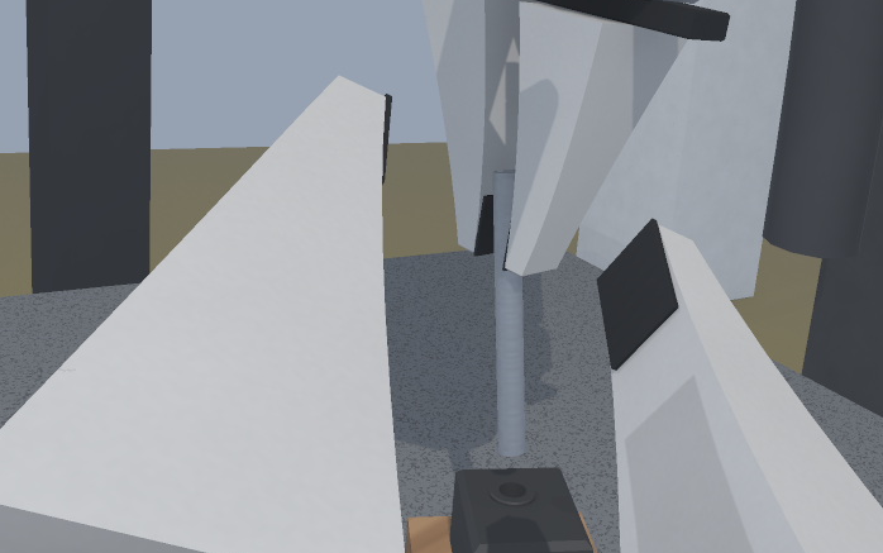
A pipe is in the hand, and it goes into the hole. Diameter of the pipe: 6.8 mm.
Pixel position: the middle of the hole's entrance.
(512,489)
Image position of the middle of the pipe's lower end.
(511,451)
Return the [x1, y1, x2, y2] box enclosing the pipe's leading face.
[498, 445, 525, 456]
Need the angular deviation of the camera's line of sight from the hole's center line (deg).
58.8
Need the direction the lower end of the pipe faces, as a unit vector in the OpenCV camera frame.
[0.01, 0.99, 0.13]
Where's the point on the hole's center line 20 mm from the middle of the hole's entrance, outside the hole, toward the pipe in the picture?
(520,418)
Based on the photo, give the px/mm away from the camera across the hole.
2.1
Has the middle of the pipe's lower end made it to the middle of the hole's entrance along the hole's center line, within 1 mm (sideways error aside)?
No
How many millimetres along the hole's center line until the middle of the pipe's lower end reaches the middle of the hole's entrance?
10 mm
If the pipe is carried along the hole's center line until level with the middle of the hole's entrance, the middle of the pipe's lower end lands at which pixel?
(508,486)
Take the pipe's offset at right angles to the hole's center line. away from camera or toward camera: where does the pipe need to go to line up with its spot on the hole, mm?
toward camera, 1 mm
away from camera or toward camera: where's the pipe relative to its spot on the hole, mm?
away from camera, 1 mm
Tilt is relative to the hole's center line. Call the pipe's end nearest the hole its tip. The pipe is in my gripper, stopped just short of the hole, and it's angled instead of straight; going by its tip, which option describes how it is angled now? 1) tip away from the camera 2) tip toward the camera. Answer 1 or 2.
2
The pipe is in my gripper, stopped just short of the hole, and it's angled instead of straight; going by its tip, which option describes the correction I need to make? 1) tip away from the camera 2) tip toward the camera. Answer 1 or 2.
1
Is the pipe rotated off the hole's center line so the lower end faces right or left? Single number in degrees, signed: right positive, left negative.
6.7
